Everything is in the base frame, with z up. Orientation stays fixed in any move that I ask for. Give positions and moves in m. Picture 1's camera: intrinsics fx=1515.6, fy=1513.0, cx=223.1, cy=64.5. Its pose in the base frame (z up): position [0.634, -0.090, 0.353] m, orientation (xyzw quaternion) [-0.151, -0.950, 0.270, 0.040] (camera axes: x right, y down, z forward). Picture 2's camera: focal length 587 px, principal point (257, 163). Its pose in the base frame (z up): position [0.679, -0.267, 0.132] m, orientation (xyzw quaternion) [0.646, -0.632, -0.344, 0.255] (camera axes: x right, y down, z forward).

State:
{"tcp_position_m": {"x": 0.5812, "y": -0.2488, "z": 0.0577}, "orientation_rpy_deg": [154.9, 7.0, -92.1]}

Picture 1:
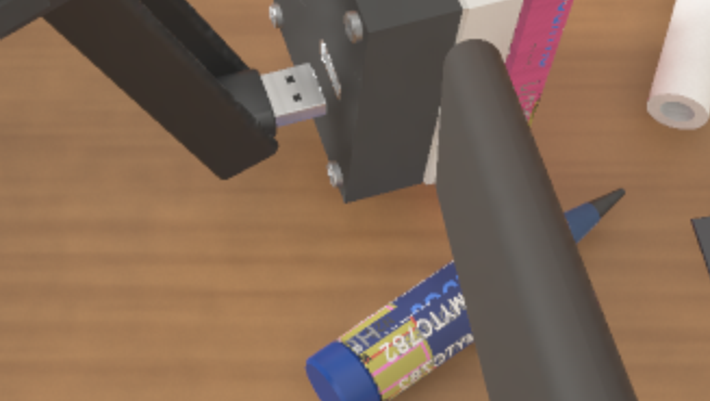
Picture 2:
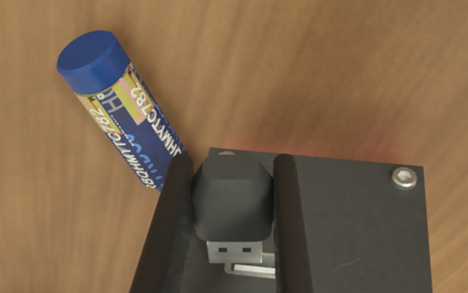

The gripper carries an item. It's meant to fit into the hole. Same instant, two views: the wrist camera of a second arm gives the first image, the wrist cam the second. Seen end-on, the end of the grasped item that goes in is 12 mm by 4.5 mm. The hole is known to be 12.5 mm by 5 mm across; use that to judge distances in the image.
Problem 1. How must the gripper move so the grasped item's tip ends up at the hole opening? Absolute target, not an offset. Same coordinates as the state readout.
{"x": 0.5768, "y": -0.2530, "z": 0.0570}
